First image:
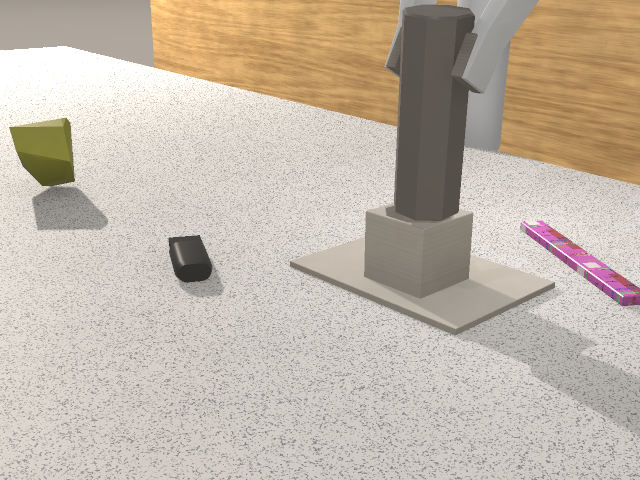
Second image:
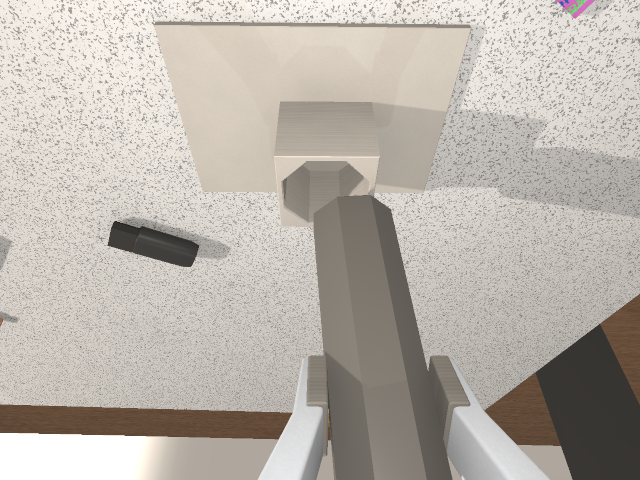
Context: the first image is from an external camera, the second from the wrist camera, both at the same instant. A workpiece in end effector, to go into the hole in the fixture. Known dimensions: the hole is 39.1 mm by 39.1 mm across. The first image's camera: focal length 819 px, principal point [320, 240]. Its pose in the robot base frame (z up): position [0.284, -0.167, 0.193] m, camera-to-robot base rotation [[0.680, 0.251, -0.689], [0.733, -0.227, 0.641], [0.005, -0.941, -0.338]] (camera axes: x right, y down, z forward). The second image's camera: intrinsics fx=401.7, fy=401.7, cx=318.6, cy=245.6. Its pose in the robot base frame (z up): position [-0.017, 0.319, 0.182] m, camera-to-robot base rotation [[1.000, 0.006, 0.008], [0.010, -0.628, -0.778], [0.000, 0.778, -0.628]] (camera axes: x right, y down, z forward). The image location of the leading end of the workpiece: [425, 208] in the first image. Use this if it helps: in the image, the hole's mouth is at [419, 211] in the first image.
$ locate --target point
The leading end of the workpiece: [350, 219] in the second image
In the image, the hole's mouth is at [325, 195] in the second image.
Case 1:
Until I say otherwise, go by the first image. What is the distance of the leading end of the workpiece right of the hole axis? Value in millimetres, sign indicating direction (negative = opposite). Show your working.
Leading end at [425, 208], hole at [419, 211]
Gap along the axis ≈ 6.6 mm
Pushed straight in, it lands at [425, 219]
Its miss has a component of 5.9 px right
Scale that way ≈ 1.73 px/mm
Offset = 5.9 / 1.73 = 3.4 mm
Answer: +3.4
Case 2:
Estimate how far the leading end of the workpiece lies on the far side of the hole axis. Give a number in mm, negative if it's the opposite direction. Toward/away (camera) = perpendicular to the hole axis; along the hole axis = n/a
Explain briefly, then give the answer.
The first image: leading end at [425, 208], hole at [419, 211]
The second image: leading end at [350, 219], hole at [325, 195]
Let g be the gap along the axis, d the offset away from the first image's camera, and s the offset to the right in the first image
s ≈ 3.4 mm
In the first image it looks 1.8 mm out along the axis: 0.95 g + 0.3 d = 1.8
In the second image it looks 11.4 mm out along the axis: 0.69 g - 0.57 d - 0.44 s = 11.4
Solving: g = 6.5 mm, d = -14.7 mm
Answer: -14.7
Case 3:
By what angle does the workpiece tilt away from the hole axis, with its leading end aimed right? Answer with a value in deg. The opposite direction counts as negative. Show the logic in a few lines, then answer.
Leading end at [425, 208]
50 mm back along its center line: [431, 124]
If it were straight, that would be at [430, 121]
The difference has a component of 1.1 px right
At about 1.85 px/mm, that's 1.1 / 1.85 = 0.6 mm
Its rear end leans asin(0.6 / 50) = 1° that way, so its leading end points left
Answer: -1
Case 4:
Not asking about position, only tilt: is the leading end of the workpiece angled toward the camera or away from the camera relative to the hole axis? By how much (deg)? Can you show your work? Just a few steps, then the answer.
If it were straight, the workpiece would be seen about 73° from end-on
It's seen about 67° from end-on
Its rear end leans 73 - 67 = 6° toward the camera, so its leading end points away from the camera
Answer: 6° away
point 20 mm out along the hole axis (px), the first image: [421, 178]
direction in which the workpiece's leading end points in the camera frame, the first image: [0.00, 0.90, 0.43]
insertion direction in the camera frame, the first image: [-0.01, 0.94, 0.34]
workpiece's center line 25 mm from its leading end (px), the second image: [357, 264]
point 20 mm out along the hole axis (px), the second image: [326, 227]
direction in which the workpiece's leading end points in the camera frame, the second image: [-0.07, -0.82, 0.57]
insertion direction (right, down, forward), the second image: [0.00, -0.78, 0.63]
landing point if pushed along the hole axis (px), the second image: [350, 209]
